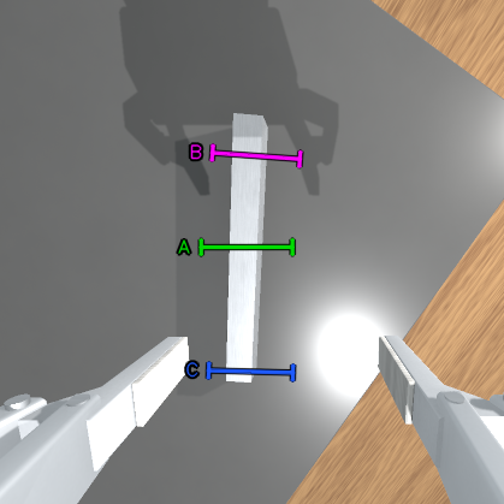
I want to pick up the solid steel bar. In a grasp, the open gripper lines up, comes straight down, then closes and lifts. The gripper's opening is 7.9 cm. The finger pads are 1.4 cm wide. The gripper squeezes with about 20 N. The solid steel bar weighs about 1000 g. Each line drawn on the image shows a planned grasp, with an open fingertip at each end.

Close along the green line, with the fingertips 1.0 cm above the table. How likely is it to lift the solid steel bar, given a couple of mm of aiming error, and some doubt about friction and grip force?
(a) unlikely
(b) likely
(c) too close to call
b
